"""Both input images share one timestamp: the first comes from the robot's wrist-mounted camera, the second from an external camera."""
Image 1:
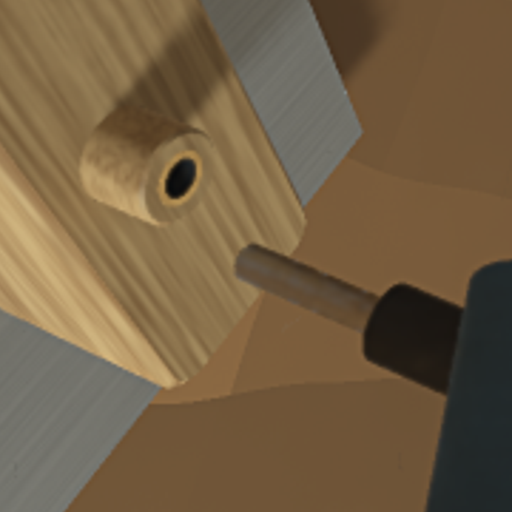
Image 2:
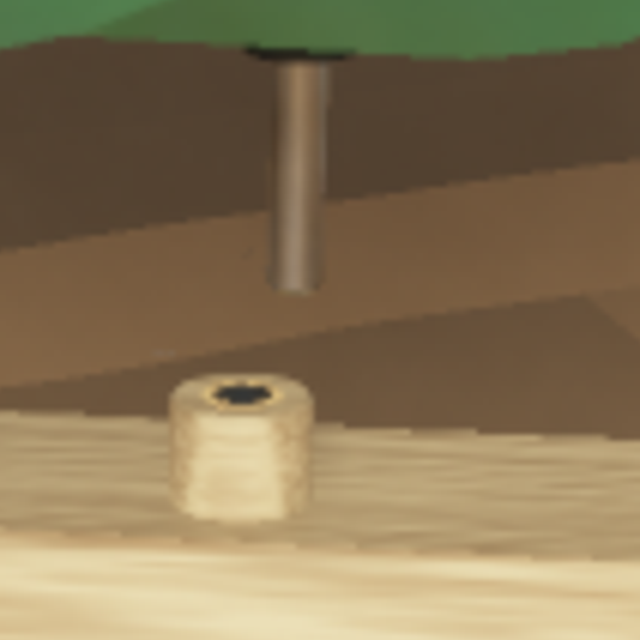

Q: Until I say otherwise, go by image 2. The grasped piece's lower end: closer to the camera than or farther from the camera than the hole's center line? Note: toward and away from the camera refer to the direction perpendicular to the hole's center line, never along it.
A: Closer
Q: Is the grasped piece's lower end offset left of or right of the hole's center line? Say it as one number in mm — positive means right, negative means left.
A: 3.6
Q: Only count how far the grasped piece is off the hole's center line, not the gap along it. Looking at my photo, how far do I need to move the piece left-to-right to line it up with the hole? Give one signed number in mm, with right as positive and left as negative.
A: -3.6 mm
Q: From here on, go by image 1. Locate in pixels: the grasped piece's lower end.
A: (243, 259)
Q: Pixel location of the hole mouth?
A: (180, 178)
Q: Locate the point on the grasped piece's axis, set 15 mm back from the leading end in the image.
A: (363, 311)
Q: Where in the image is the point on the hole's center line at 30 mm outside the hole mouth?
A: (421, 279)
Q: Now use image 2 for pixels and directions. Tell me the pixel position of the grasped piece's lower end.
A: (293, 289)
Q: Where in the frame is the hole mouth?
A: (242, 394)
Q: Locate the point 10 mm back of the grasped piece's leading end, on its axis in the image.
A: (298, 156)
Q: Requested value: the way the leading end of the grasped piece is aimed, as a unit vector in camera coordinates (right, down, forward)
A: [0.03, 0.89, 0.45]
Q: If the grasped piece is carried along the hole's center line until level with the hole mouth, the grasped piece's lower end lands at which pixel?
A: (290, 413)
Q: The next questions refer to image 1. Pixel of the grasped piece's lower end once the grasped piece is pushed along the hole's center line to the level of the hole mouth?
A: (170, 228)
